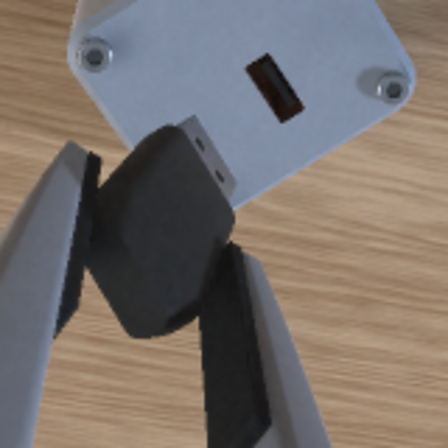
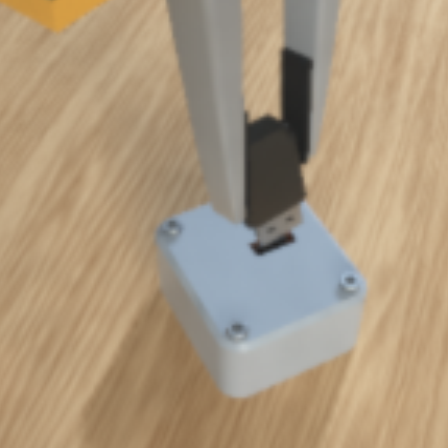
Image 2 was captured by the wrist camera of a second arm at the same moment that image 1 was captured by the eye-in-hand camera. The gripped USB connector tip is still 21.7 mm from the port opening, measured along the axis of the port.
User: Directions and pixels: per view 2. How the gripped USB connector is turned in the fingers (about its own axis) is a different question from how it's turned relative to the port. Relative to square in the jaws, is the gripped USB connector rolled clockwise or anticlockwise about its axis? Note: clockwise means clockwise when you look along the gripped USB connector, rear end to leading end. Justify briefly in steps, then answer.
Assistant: Across its leading end, its midline runs from (257, 240) to (299, 215)
Square in the fingers, that would run from (263, 246) to (293, 210)
So it's rolled about 21° clockwise
=> clockwise
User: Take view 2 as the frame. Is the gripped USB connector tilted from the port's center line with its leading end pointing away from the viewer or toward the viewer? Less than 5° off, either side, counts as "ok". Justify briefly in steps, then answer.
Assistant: Leading end at (278, 228)
30 mm back along its center line: (261, 164)
If it were straight, that would be at (284, 137)
The difference has a component of 24.3 px toward the viewer
At about 3.12 px/mm, that's 24.3 / 3.12 = 7.8 mm
Its rear end leans asin(7.8 / 30) = 15° that way, so its leading end points away from the viewer
=> away
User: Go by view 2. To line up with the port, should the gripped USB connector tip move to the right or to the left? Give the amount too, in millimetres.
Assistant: 1.3 mm left
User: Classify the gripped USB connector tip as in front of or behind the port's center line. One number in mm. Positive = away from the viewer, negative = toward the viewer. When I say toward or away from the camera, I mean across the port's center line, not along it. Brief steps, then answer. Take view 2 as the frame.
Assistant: View 2: leading end at (278, 228), port at (273, 242)
View 1: leading end at (204, 155), port at (275, 88)
Let g be the gap along the axis, d the offset away from view 2's camera, and s the offset to the right in view 2
s ≈ 1.3 mm
In view 2 it looks 3.6 mm out along the axis: 0.66 g + 0.75 d = 3.6
In view 1 it looks -13.6 mm across the axis (right is positive): 0.93 d - 0.37 s = -13.6
Solving: g = 21.5 mm, d = -14.1 mm
=> -14.1
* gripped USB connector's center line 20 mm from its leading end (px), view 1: (174, 204)
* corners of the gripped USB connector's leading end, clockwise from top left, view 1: (170, 128), (195, 113), (238, 183), (212, 197)
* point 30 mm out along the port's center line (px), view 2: (277, 163)
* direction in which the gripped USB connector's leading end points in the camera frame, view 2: [0.16, 0.42, 0.89]
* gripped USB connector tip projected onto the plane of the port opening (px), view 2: (275, 282)
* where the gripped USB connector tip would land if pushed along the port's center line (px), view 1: (194, 99)
